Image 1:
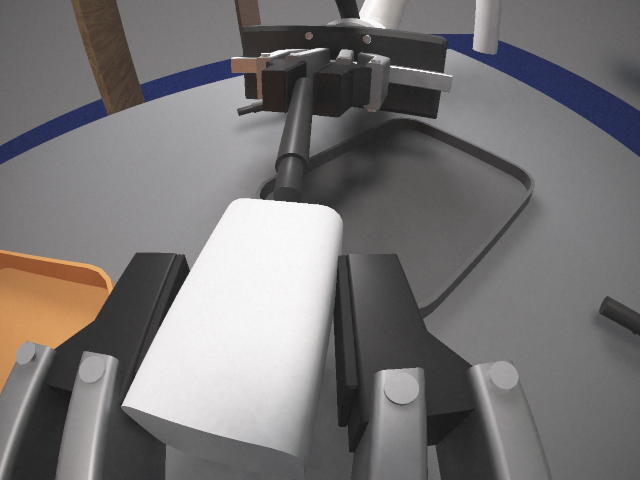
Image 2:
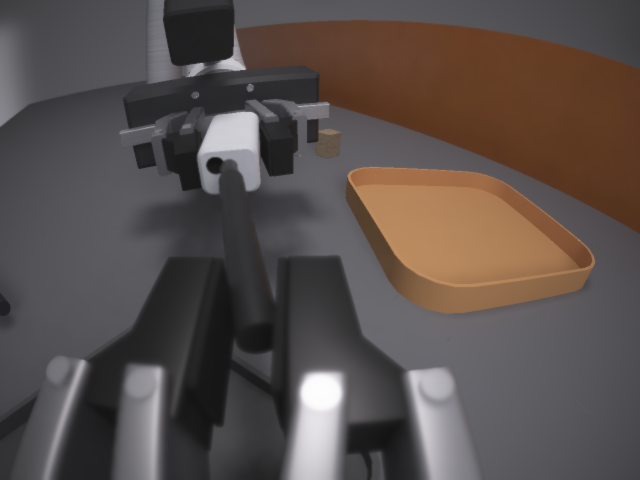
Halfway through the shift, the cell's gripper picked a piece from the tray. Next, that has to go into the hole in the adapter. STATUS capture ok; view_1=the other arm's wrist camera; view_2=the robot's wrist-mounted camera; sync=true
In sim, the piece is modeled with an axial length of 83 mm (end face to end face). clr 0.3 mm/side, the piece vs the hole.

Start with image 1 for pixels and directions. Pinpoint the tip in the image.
[286, 197]
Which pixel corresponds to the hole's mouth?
[308, 229]
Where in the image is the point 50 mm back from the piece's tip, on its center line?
[299, 114]
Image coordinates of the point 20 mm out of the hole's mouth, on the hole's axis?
[321, 182]
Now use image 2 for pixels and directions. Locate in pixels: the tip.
[229, 166]
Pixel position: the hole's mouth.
[215, 165]
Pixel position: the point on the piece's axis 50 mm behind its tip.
[240, 239]
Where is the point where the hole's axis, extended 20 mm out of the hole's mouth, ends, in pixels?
[209, 189]
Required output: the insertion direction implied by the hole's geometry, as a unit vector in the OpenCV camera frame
[-0.14, -0.60, 0.79]
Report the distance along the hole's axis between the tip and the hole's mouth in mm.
7.6 mm
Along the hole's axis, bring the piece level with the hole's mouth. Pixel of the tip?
[230, 158]
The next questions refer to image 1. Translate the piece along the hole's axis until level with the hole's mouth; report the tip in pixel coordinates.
[279, 217]
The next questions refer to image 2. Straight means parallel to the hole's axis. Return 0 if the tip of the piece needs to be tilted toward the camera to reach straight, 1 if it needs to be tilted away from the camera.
0
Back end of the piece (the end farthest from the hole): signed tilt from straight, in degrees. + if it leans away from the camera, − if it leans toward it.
-5°
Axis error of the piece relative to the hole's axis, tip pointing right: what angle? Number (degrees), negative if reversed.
-6
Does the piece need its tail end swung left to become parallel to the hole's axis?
Yes
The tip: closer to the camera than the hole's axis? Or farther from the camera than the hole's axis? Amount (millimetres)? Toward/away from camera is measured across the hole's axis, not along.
Closer, 4.4 mm
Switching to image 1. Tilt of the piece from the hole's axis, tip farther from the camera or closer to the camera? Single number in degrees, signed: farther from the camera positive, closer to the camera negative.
1
